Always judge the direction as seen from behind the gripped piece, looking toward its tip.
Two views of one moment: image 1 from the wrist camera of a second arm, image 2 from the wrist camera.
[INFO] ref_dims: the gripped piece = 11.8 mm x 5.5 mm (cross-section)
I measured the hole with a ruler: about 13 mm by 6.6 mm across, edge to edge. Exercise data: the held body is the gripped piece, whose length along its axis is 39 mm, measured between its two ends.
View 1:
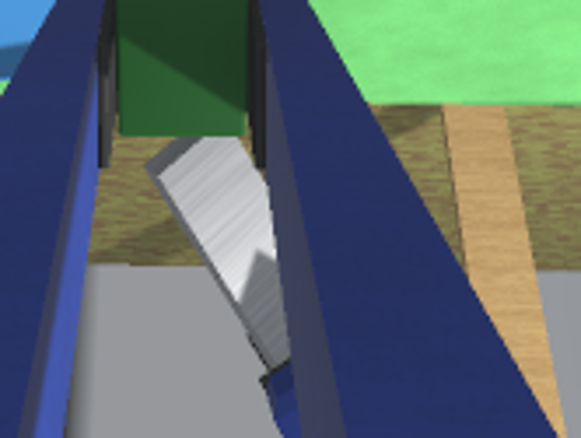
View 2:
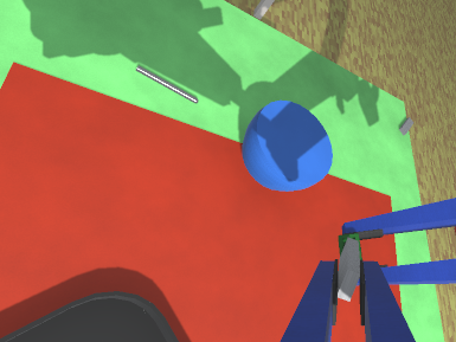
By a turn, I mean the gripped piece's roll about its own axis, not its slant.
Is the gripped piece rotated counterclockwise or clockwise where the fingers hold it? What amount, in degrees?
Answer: clockwise, 20 degrees
